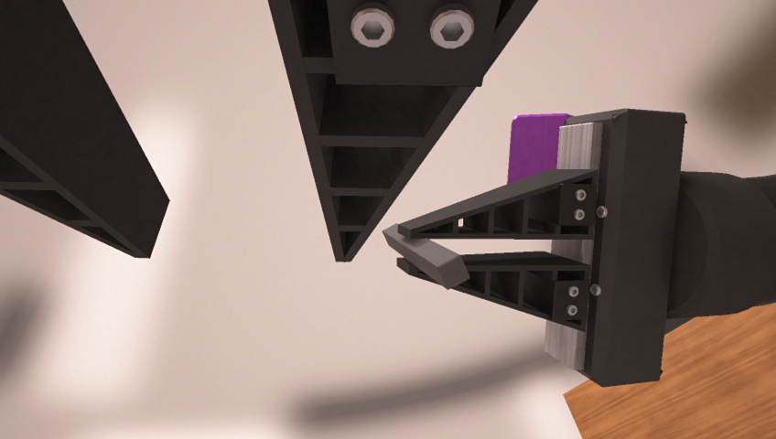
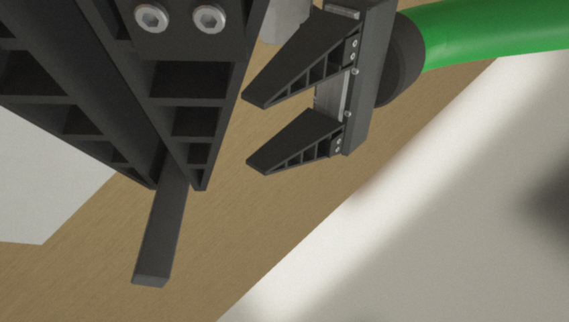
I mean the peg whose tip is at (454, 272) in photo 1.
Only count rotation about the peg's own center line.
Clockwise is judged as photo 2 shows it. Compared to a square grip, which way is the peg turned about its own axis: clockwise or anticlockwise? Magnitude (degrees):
Clockwise, 27 degrees
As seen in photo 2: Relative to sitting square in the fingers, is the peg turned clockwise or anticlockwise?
Clockwise
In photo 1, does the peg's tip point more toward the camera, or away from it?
Toward
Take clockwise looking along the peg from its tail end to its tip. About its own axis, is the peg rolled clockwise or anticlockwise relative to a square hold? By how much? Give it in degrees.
Clockwise, 27 degrees
